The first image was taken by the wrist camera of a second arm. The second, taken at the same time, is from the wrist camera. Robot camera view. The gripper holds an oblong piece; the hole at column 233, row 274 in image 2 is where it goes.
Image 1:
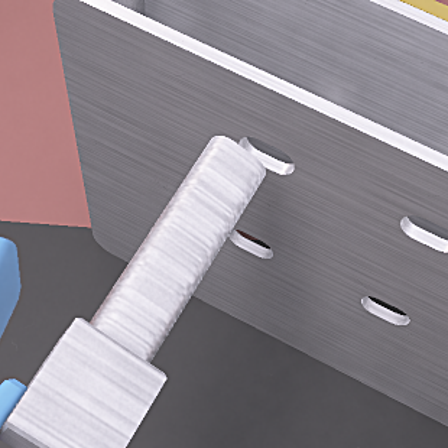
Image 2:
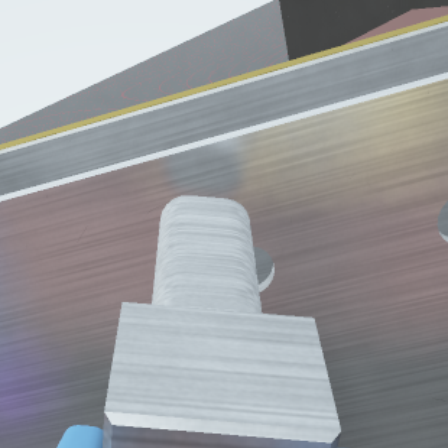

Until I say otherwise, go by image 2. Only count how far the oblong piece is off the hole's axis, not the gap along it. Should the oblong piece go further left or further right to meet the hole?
right

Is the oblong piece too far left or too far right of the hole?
left

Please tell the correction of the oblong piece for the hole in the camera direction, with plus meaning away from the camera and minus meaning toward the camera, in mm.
+19.0 mm

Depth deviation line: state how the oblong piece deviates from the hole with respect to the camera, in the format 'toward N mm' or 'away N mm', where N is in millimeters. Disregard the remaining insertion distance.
toward 19.0 mm

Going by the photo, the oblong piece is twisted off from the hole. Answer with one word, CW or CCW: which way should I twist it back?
CCW

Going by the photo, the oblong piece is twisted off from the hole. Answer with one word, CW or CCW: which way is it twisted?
CW

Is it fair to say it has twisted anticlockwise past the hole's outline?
No
